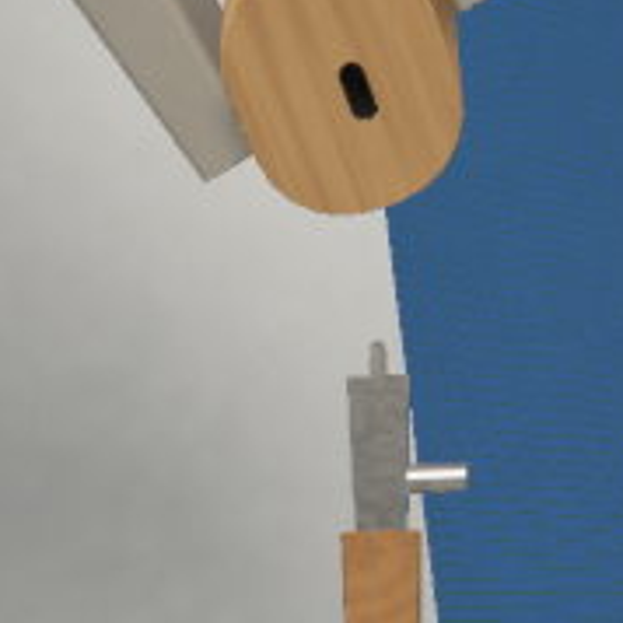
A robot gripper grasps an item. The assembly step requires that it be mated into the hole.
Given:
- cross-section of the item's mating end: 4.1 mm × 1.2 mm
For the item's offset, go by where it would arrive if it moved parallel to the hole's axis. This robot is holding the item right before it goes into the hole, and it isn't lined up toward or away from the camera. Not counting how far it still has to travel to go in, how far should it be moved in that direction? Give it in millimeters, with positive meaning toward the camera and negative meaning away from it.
+9 mm
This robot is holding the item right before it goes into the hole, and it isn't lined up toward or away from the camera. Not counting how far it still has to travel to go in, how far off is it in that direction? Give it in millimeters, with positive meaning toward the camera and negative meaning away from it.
-9 mm
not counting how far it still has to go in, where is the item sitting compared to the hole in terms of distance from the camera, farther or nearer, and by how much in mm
farther, 9 mm
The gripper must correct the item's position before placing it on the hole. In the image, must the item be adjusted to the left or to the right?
To the left
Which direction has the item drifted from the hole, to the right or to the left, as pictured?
It has drifted to the right.
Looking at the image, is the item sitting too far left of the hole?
No
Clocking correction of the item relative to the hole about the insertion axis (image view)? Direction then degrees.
CCW 18 deg
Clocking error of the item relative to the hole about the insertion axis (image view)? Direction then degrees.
CW 18 deg
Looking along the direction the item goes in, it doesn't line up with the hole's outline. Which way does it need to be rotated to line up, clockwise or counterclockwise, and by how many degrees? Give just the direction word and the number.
counterclockwise 18
